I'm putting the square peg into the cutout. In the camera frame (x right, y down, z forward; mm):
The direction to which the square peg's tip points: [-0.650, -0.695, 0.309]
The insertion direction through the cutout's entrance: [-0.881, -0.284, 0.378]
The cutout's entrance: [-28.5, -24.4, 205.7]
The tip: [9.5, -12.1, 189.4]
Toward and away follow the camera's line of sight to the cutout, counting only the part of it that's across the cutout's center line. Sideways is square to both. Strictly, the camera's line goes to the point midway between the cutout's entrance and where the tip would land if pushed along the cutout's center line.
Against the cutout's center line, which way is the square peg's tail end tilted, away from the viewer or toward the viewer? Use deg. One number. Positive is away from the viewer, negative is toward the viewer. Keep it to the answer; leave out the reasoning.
-0.6

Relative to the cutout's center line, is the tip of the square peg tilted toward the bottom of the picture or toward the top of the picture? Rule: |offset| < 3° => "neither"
Up

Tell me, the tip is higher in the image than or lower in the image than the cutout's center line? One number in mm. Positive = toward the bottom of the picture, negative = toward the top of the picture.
0
